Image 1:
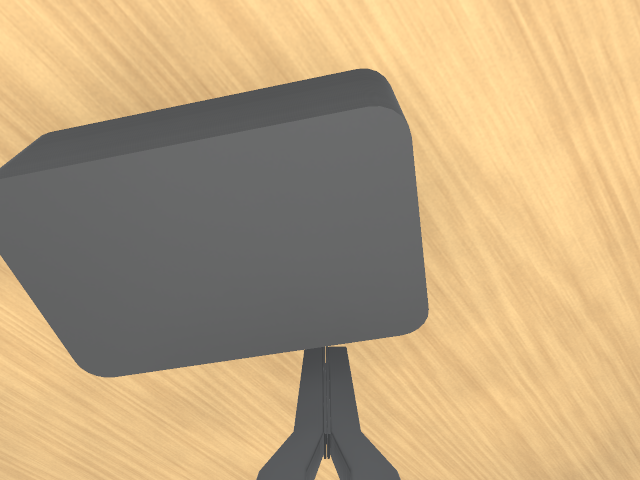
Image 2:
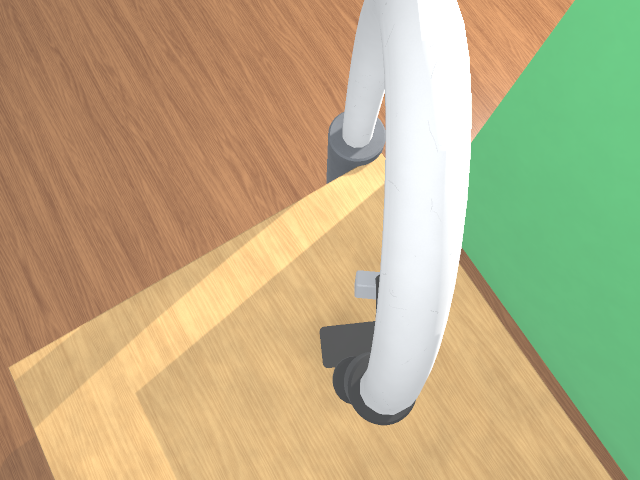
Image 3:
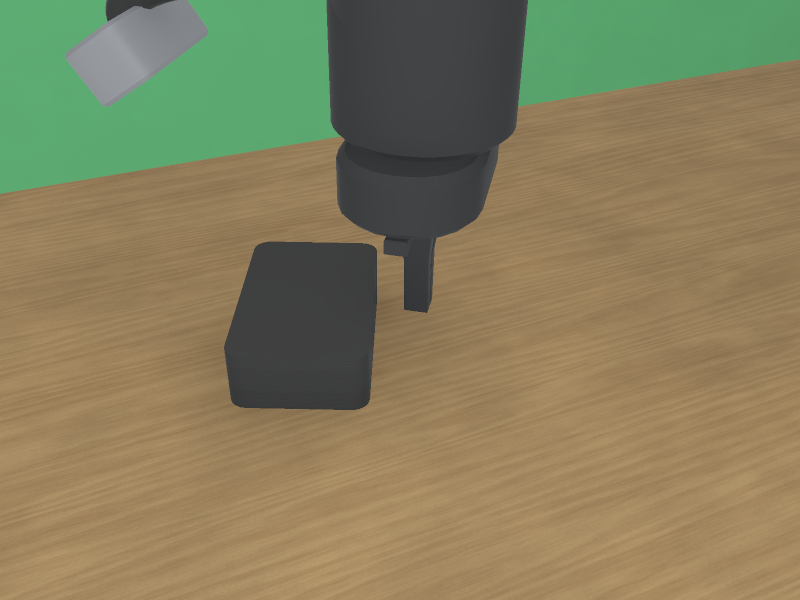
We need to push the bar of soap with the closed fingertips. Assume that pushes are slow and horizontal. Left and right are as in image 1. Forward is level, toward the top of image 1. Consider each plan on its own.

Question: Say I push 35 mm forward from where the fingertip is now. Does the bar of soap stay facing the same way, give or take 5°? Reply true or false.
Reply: false

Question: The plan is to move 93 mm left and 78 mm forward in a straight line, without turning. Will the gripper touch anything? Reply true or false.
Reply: true

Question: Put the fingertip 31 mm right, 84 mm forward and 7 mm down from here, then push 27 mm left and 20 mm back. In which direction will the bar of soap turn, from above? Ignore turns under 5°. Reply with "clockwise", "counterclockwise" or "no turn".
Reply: no turn

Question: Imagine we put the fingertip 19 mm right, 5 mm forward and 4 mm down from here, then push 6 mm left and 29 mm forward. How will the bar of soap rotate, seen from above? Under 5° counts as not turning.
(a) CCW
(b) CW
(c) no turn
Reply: a

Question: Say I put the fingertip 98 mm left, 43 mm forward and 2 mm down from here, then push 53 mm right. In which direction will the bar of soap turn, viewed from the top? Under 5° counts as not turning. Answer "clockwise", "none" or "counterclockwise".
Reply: none

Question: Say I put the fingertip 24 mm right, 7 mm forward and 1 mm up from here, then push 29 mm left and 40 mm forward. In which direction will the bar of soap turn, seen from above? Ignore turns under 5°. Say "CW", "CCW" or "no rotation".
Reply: CCW

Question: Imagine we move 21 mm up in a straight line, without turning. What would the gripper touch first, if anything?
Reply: Nothing

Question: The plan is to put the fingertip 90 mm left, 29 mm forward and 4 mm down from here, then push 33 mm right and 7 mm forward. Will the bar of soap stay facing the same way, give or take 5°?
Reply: Yes

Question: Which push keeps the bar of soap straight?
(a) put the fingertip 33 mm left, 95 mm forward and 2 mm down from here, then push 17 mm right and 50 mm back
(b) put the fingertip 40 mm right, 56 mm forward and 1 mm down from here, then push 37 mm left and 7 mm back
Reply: (b)

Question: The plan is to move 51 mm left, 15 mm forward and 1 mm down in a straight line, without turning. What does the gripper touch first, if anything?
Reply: The bar of soap

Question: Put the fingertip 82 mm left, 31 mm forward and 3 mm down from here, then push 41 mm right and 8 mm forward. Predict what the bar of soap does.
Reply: It slides along with almost no turn.

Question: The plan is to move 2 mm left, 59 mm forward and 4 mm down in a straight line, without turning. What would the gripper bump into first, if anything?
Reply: The bar of soap
